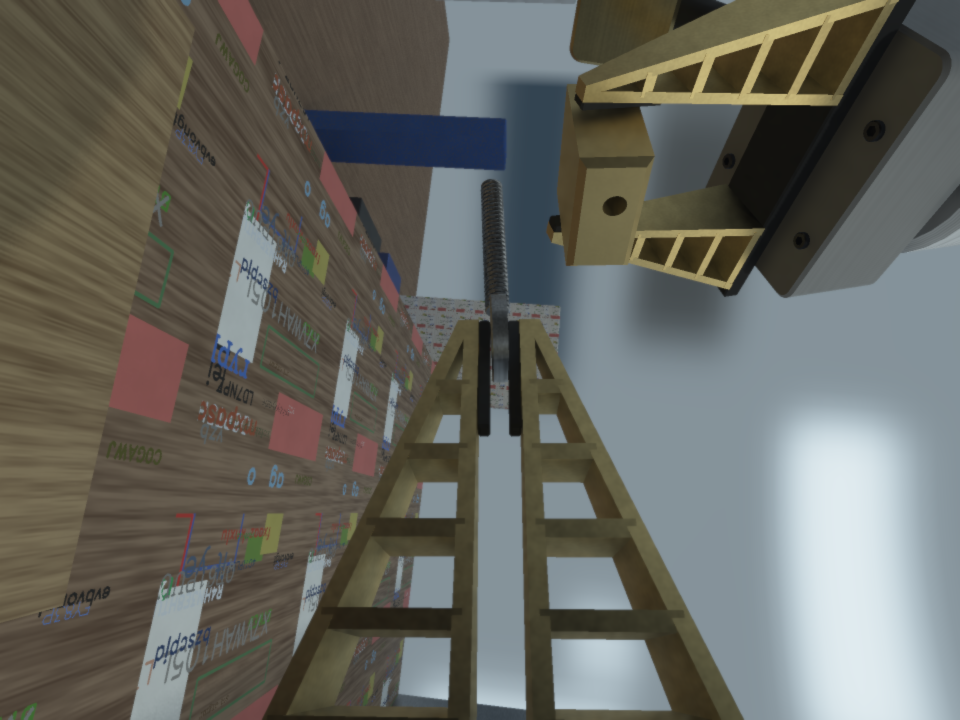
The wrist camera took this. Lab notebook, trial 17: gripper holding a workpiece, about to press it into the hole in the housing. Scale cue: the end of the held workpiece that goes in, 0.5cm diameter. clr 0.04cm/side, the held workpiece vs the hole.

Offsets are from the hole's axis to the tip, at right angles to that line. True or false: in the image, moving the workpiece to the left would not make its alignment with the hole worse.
False
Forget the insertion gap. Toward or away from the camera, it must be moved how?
Away from the camera
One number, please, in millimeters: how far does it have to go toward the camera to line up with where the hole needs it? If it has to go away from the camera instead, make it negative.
-12.3 mm
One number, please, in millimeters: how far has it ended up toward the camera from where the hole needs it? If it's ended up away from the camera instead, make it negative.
+12.3 mm
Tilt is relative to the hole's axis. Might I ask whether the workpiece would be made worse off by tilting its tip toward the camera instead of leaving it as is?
Yes
